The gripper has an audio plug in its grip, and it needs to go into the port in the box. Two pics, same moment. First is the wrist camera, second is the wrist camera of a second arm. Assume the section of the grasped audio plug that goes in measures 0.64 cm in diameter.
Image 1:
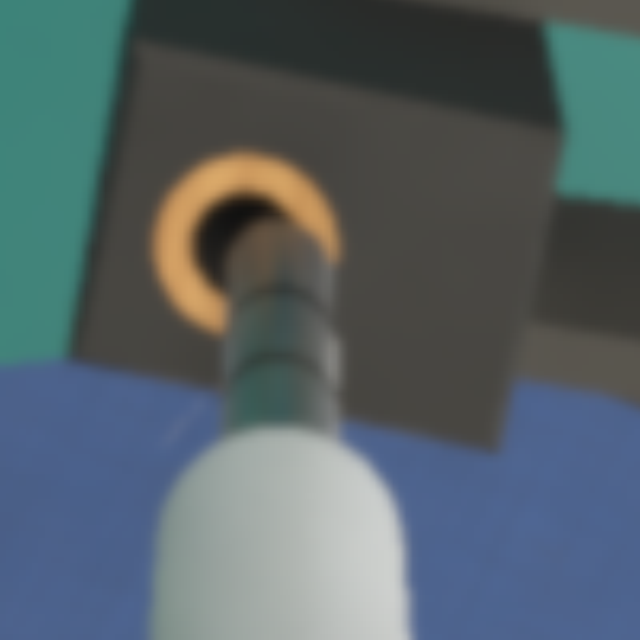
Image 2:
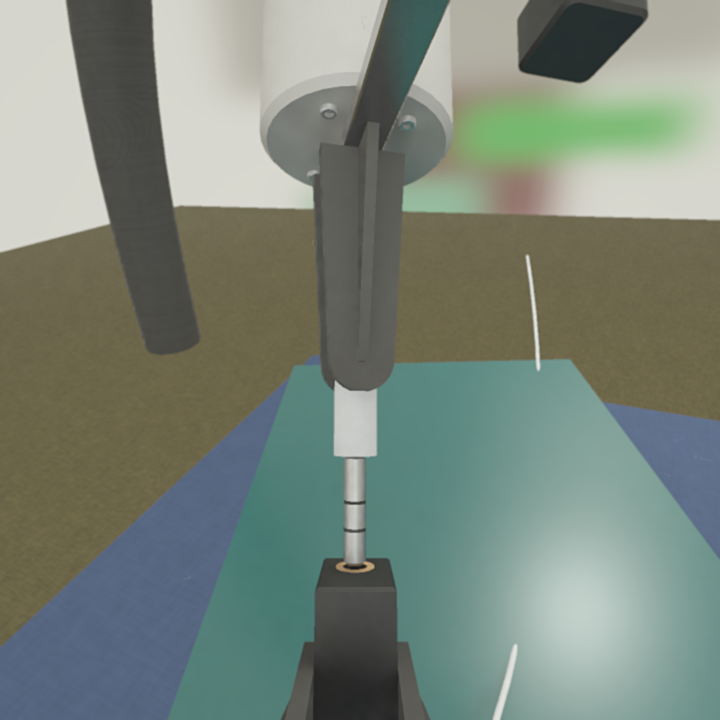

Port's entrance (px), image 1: (245, 246)
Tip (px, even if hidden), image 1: (279, 264)
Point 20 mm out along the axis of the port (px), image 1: (236, 420)
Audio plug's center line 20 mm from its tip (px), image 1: (279, 442)
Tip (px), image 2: (354, 563)
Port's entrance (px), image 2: (354, 566)
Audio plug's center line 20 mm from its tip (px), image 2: (355, 490)
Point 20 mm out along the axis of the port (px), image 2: (355, 494)
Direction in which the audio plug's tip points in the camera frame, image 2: [0.00, 0.99, -0.14]
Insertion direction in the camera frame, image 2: [0.00, 0.99, -0.15]
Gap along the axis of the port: 1.3 mm
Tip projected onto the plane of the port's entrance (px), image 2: (354, 568)
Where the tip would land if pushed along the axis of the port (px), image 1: (279, 254)
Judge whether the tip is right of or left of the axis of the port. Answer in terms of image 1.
Right
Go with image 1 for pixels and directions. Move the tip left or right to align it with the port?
Left
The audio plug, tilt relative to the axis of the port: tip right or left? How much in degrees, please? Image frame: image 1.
0.8° left
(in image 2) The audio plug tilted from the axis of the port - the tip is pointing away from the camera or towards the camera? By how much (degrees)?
0.8° away
